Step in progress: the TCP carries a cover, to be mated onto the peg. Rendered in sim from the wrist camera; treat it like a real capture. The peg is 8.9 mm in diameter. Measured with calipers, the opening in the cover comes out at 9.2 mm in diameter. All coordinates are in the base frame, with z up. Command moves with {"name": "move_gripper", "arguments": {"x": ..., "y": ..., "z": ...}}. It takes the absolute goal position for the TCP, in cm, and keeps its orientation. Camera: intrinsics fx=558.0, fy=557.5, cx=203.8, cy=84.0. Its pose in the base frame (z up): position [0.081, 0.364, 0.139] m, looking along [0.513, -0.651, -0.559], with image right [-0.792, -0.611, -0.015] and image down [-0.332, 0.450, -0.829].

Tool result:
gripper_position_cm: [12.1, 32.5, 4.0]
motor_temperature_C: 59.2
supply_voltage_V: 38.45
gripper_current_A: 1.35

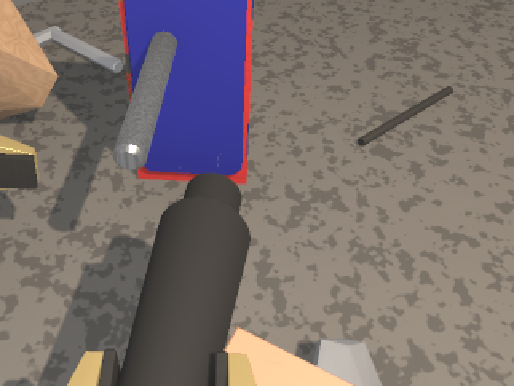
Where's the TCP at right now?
[12.1, 32.5, 4.0]

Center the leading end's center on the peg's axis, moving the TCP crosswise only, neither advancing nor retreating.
{"name": "move_gripper", "arguments": {"x": 13.9, "y": 33.7, "z": 4.9}}
